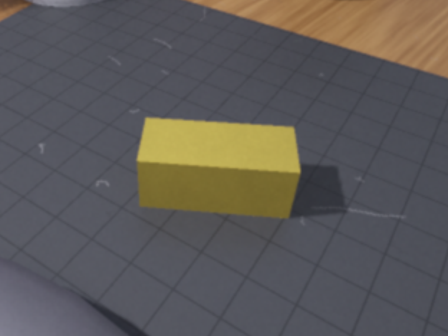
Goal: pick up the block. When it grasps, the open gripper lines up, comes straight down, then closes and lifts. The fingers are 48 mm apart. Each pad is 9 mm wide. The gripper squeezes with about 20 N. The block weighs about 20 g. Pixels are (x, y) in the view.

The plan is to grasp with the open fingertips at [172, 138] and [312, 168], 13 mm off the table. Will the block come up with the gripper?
No.
